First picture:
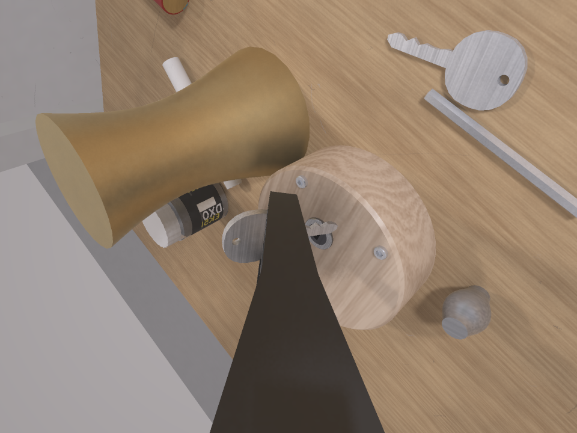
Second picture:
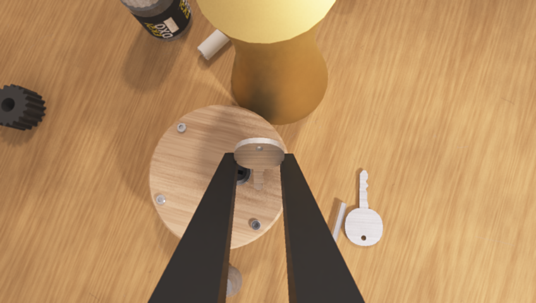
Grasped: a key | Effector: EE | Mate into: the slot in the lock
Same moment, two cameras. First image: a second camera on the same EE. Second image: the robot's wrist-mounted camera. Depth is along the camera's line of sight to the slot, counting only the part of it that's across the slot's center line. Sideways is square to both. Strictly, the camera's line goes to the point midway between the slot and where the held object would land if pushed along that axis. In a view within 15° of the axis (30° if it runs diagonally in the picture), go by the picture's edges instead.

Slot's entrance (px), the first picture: [317, 234]
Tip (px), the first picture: [336, 226]
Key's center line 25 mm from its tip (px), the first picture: [289, 232]
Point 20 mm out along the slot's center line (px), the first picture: [291, 252]
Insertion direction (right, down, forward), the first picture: [0.68, -0.43, 0.59]
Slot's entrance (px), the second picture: [237, 171]
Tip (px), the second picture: [258, 188]
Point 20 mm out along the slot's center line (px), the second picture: [231, 169]
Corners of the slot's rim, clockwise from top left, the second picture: [233, 168], [243, 170], [242, 174], [232, 172]
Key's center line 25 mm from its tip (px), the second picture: [259, 170]
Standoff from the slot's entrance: 2.1 mm
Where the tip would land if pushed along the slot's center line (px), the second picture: [259, 188]
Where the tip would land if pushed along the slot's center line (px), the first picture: [338, 224]
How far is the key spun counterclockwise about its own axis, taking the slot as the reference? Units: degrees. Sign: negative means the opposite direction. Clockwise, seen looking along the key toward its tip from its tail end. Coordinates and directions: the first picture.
+15.1
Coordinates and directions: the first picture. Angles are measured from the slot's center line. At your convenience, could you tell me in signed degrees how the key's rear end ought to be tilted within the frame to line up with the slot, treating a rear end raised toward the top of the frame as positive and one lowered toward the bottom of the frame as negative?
-24.3°
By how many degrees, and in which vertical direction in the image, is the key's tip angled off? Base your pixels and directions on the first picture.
24.3° down
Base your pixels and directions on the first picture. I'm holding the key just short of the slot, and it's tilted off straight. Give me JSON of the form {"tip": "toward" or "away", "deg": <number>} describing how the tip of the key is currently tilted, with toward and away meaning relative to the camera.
{"tip": "toward", "deg": 7.8}
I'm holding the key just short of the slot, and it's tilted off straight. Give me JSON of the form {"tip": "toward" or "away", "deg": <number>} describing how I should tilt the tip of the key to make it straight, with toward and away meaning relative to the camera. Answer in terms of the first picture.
{"tip": "away", "deg": 7.8}
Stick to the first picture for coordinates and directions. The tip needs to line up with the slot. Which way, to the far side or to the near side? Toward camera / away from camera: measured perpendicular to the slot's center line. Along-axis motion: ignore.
Far side
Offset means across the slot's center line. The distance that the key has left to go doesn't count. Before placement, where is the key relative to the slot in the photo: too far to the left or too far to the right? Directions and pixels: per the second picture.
It's too far to the right.
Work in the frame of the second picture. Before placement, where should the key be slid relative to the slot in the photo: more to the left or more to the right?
It should be slid more to the left.
